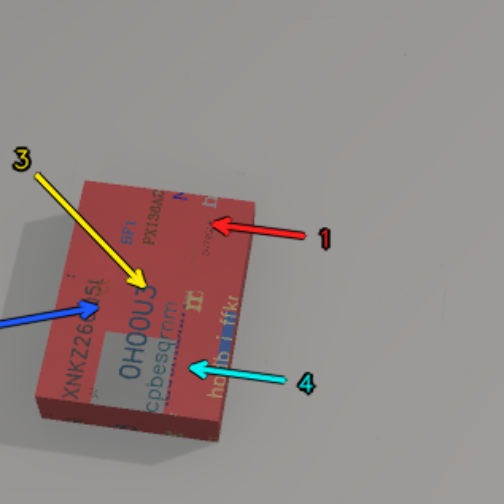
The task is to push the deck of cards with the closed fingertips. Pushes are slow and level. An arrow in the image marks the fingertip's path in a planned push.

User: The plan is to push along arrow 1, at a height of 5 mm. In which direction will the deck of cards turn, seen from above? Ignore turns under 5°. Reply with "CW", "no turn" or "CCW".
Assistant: CCW
